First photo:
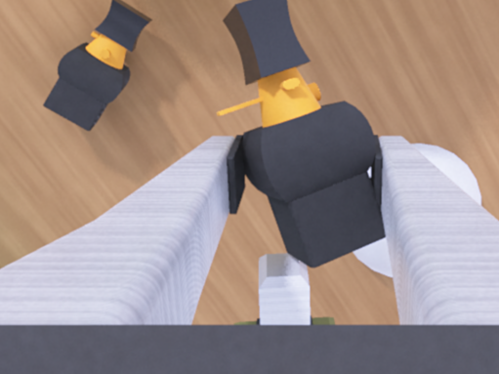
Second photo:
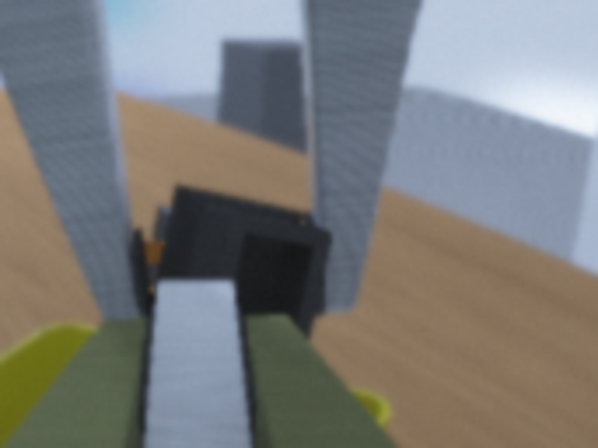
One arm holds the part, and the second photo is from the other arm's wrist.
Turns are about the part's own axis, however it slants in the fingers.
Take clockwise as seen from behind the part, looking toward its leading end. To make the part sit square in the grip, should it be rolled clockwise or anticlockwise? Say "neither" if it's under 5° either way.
Clockwise

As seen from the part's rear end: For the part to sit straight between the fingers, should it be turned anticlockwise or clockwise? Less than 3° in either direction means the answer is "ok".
Clockwise

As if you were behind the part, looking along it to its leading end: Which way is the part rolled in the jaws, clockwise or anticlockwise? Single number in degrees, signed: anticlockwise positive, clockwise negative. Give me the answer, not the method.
18.6

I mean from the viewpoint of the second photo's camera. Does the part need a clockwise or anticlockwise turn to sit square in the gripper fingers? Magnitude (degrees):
Anticlockwise, 18.6°
